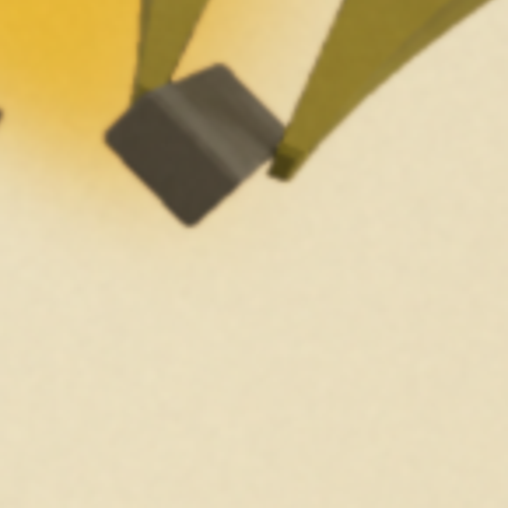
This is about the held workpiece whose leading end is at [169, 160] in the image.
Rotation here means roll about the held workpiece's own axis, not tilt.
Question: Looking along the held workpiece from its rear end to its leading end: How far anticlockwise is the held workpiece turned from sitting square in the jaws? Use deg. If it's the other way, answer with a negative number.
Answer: 23

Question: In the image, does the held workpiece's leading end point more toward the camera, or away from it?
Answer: toward
